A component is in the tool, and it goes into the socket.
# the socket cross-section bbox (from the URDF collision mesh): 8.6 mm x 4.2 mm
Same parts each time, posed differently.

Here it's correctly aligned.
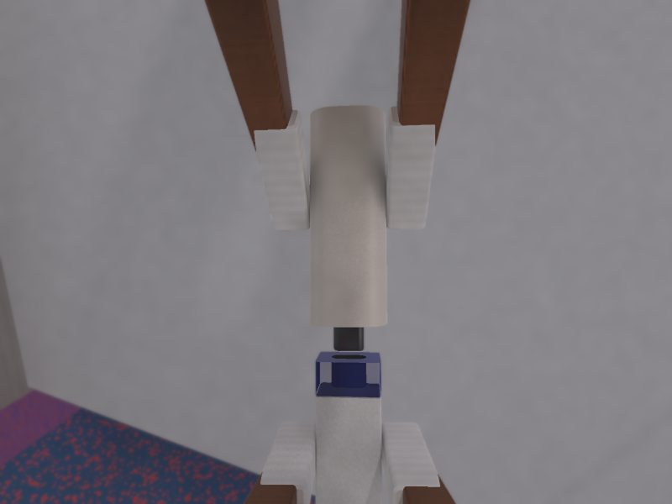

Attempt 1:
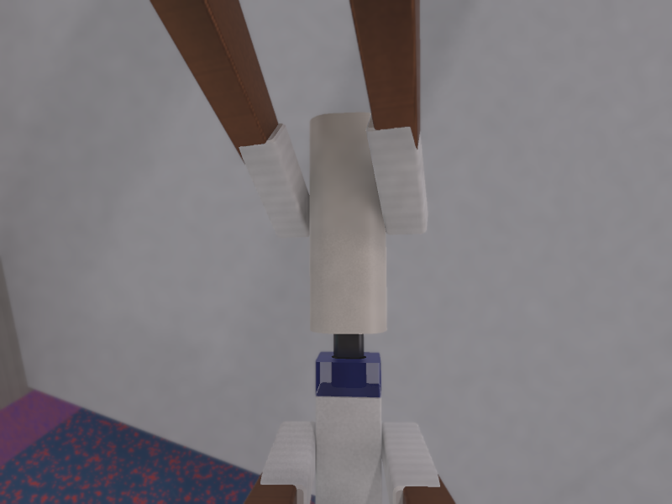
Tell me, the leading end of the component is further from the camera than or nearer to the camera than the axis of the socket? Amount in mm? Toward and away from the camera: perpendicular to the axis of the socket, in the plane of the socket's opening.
0.1 mm further

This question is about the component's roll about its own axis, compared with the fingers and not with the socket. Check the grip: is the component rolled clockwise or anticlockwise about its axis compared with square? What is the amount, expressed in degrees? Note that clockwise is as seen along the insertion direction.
14.2° anticlockwise

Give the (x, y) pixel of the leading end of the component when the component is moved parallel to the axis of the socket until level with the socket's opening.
(348, 356)

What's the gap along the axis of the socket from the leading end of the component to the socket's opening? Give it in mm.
0.2 mm

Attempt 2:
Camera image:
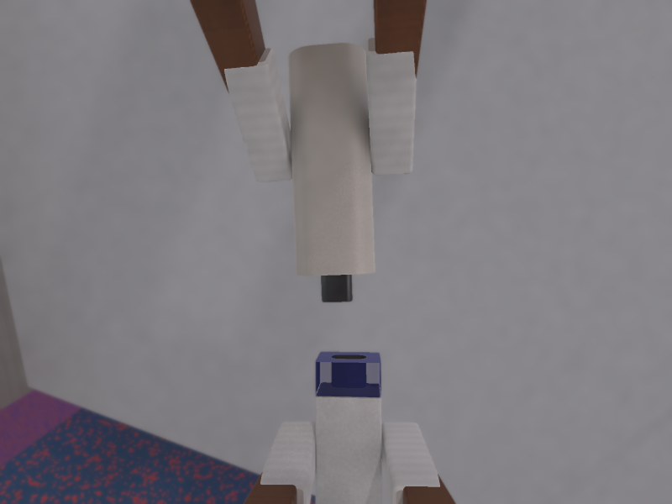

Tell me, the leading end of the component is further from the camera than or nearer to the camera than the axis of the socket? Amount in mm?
2.6 mm nearer

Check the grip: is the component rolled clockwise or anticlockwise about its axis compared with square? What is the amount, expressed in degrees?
1.8° anticlockwise

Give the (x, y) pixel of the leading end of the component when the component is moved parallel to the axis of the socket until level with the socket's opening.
(337, 359)

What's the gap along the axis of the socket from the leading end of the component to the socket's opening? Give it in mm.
13.8 mm

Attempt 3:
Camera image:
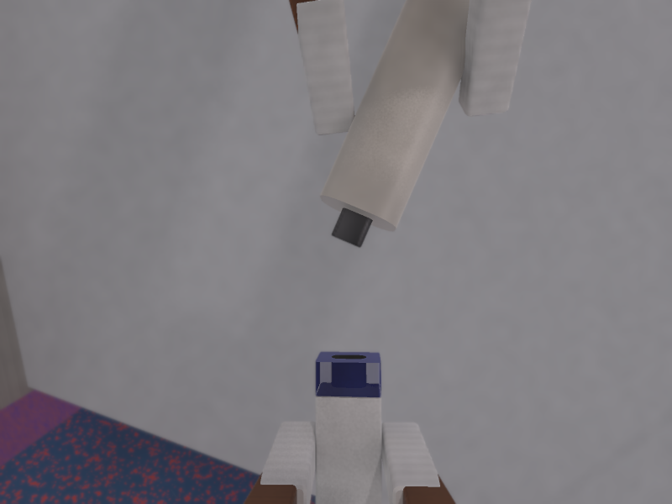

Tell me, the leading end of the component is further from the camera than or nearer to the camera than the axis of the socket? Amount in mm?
7.4 mm nearer

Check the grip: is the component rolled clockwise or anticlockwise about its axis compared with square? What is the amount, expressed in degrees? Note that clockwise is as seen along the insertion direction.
0.7° anticlockwise

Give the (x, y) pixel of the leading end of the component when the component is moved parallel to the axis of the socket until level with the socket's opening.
(346, 364)

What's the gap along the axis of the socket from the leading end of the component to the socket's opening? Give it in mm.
27.9 mm

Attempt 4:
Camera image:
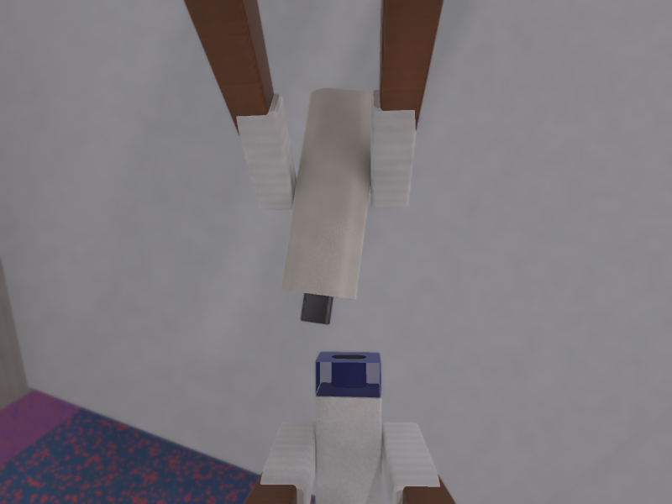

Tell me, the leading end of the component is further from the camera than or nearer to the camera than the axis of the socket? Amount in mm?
0.7 mm further

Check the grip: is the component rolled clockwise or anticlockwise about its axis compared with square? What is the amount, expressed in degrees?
0.4° anticlockwise

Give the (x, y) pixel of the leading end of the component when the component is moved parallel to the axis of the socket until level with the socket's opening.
(314, 356)

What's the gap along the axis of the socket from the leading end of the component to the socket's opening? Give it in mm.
8.3 mm

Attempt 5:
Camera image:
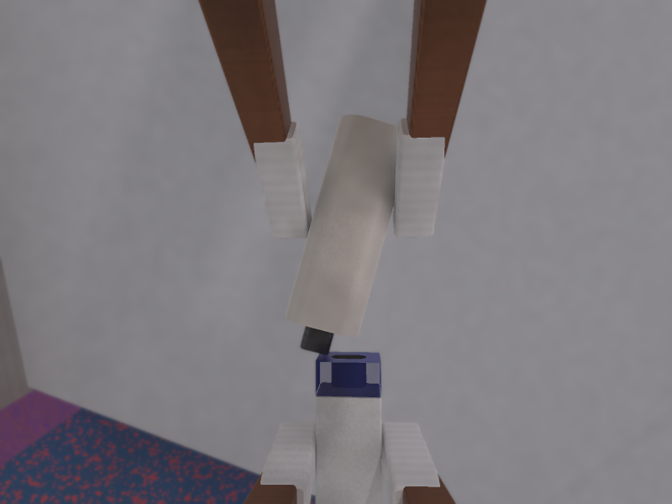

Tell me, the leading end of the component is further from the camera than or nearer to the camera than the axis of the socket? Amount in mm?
1.9 mm further

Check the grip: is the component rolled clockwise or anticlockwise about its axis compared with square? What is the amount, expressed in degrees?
10.6° anticlockwise

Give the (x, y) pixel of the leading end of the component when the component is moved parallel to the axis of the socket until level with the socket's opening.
(314, 355)

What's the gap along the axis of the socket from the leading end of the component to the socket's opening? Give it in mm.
1.1 mm

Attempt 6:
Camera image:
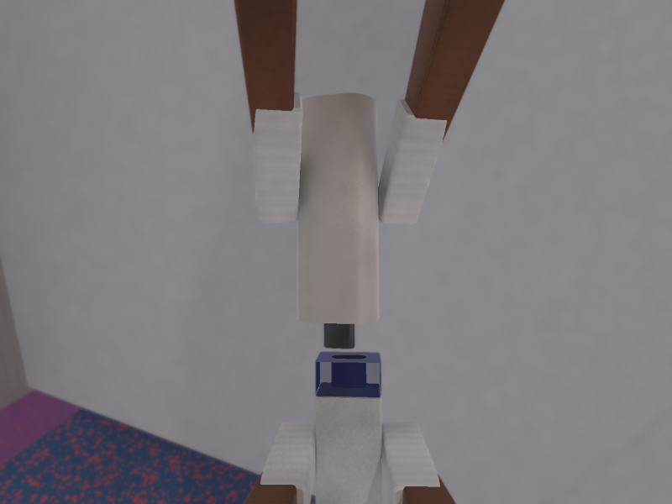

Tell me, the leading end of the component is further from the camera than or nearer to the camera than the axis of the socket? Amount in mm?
3.2 mm nearer

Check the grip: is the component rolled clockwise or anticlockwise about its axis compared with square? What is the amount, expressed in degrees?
21.1° clockwise

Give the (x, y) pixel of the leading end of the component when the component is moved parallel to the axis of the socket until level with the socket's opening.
(339, 360)

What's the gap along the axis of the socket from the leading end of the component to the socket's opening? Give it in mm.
3.0 mm

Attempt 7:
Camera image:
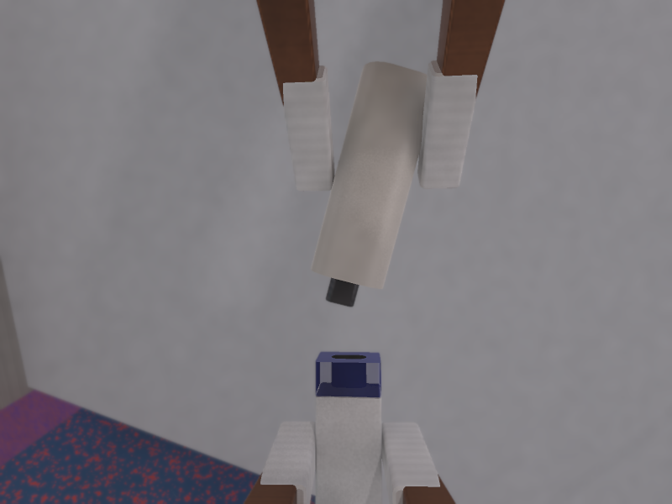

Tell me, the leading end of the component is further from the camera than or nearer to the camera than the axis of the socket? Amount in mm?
3.3 mm further

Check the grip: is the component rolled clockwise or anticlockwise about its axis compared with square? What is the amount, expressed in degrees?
7.8° anticlockwise

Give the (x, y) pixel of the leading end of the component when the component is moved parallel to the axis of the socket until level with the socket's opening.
(339, 353)

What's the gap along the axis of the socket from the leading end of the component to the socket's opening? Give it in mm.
12.8 mm
